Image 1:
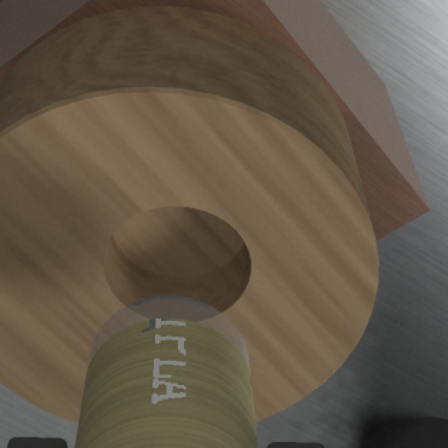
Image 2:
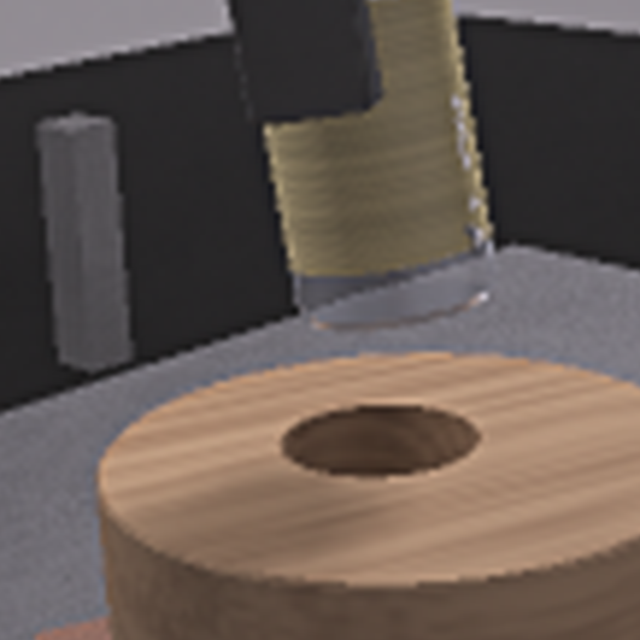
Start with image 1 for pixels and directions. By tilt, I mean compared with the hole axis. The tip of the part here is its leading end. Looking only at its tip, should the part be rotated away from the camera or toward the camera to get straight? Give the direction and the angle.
Toward the camera, 8°
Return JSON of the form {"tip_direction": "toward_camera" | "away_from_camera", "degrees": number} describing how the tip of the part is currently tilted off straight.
{"tip_direction": "away_from_camera", "degrees": 8}
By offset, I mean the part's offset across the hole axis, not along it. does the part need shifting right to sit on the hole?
yes
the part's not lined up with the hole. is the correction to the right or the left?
to the right
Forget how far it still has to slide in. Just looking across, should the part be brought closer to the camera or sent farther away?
closer
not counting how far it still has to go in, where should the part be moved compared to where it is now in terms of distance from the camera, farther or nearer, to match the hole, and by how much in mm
nearer, 4.6 mm
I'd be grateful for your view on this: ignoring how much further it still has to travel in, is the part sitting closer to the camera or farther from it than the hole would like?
farther
